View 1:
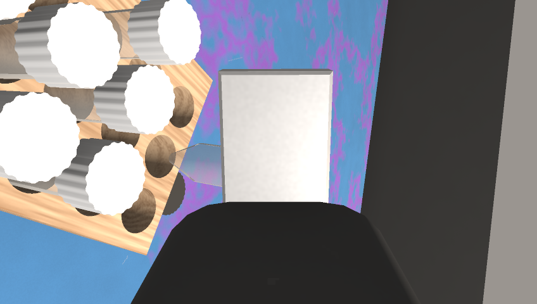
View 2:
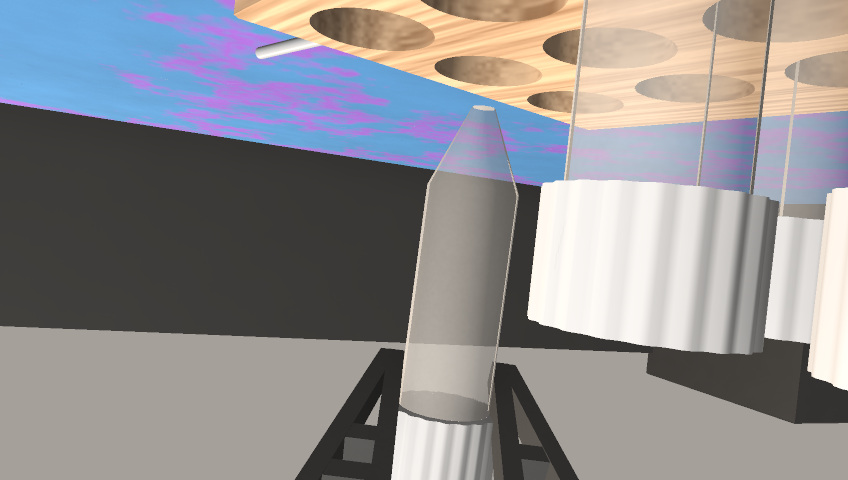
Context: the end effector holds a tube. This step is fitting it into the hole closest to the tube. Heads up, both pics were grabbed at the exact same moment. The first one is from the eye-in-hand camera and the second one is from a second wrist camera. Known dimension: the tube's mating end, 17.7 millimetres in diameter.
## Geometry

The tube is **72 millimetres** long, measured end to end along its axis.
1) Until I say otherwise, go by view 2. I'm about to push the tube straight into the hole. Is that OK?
Yes. It's lined up and straight, so push it straight in.
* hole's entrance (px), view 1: [161, 156]
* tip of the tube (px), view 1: [171, 158]
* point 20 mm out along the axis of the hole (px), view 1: [194, 160]
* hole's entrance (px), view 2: [487, 72]
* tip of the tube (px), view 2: [484, 108]
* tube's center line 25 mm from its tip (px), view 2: [466, 237]
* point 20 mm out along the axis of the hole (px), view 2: [476, 175]
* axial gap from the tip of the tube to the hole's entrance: 7.0 mm
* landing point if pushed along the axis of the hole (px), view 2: [487, 71]
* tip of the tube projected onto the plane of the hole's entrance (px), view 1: [160, 156]
